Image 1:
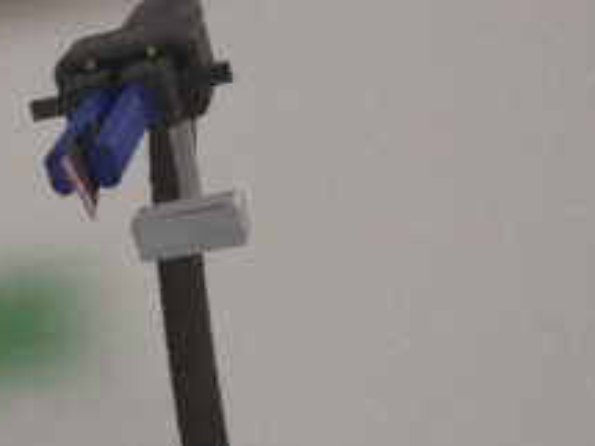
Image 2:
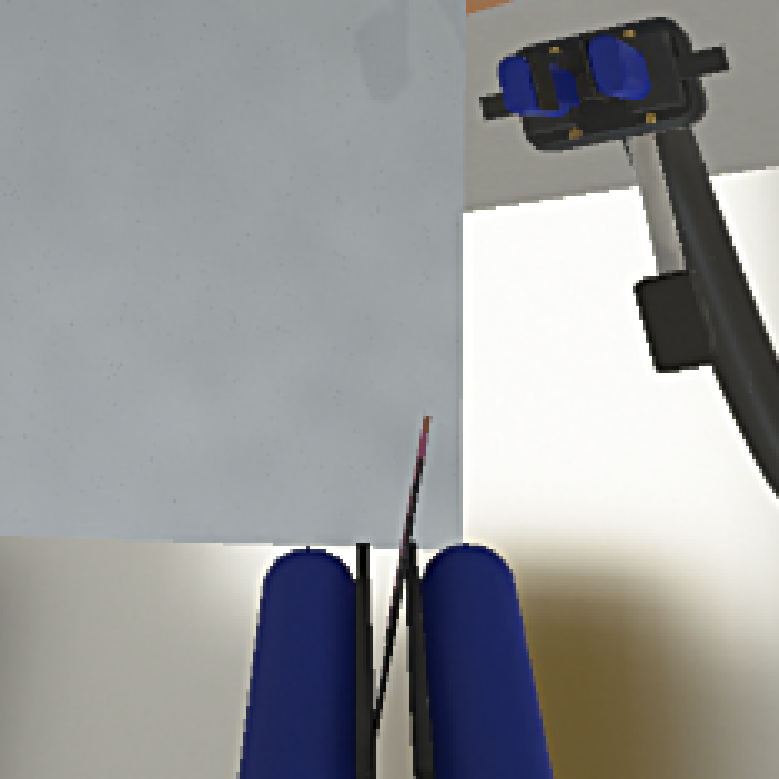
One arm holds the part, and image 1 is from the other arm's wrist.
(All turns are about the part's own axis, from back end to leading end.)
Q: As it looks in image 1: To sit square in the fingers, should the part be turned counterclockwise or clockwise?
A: Clockwise
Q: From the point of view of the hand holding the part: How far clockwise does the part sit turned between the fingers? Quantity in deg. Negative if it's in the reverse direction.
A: +11
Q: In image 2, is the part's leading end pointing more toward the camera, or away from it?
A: Away
